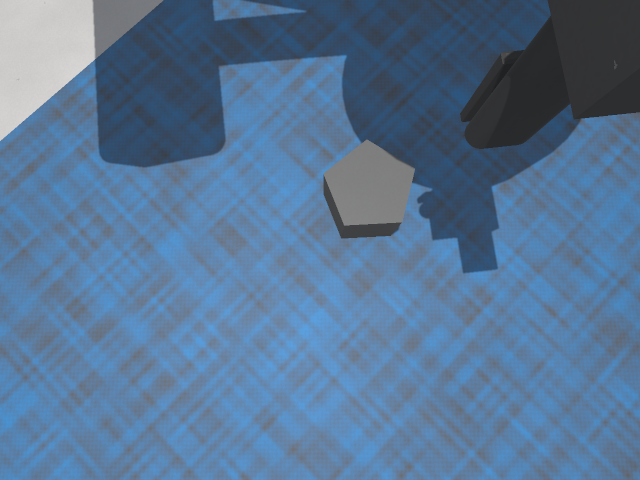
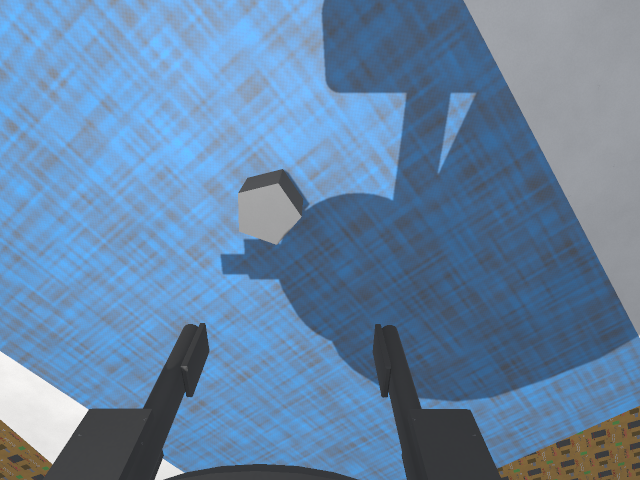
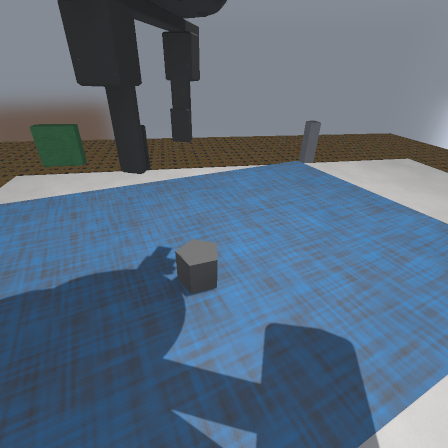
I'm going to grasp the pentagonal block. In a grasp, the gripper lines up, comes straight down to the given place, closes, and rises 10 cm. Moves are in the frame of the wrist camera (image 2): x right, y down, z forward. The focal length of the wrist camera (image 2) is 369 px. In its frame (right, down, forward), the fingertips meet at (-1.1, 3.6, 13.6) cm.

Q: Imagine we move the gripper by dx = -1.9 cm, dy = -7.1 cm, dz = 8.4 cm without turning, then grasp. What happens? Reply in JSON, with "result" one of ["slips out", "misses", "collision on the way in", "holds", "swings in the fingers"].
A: {"result": "holds"}
